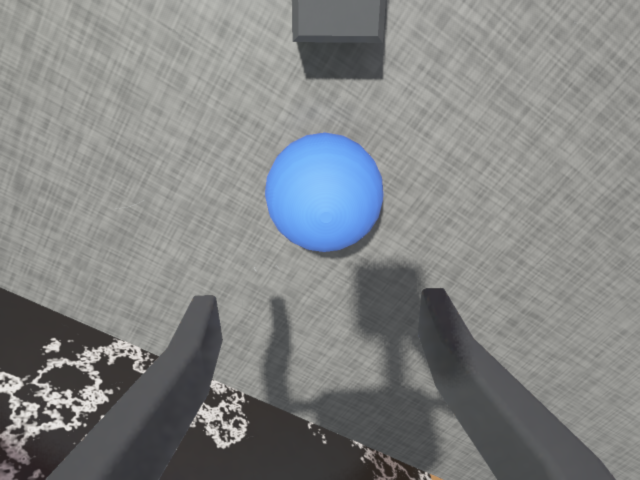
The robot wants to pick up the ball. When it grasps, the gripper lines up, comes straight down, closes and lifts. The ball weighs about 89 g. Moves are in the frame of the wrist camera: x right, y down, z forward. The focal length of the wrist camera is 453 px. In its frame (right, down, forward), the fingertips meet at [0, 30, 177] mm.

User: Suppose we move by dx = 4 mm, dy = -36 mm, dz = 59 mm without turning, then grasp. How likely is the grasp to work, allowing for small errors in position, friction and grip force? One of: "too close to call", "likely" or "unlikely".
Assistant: unlikely

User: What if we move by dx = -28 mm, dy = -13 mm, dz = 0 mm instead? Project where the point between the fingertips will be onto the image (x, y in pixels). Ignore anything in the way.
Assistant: [249, 283]

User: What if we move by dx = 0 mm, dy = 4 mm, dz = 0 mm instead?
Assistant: [319, 326]

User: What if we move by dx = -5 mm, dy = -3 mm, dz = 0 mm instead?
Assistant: [307, 307]
